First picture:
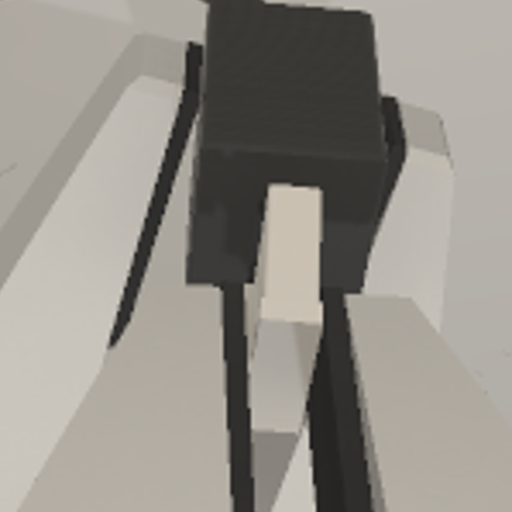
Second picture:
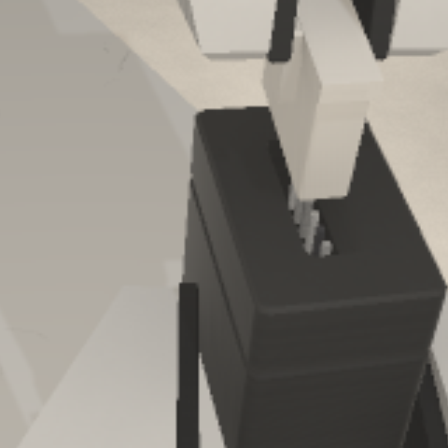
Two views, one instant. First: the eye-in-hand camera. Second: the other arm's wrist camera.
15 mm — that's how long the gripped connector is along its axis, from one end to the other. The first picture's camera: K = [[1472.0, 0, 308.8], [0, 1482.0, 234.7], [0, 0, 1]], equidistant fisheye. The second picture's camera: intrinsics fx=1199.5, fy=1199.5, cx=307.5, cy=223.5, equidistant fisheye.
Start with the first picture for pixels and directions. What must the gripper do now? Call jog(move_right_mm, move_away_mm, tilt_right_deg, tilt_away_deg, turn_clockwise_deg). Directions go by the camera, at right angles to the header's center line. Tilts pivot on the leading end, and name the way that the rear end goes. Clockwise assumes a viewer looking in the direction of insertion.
jog(-0.7, 5.2, 3, -8, 0)
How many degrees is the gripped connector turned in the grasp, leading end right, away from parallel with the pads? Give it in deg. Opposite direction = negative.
3
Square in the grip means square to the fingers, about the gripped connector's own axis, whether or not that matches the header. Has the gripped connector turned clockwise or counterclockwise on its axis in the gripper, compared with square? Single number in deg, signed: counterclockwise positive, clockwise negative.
0
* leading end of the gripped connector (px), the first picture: (286, 239)
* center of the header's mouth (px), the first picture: (278, 265)
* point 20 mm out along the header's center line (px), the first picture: (280, 433)
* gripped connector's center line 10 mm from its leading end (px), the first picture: (282, 331)
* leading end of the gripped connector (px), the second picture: (302, 137)
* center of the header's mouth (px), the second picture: (313, 193)
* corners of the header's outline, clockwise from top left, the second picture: (264, 140), (318, 136), (368, 251), (308, 257)
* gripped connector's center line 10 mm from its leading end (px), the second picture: (318, 56)
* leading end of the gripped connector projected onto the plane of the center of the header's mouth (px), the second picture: (299, 156)
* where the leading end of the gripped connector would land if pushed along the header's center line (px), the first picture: (286, 223)
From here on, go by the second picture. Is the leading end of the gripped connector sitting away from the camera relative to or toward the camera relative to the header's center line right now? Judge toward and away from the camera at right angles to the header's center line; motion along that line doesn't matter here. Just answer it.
away
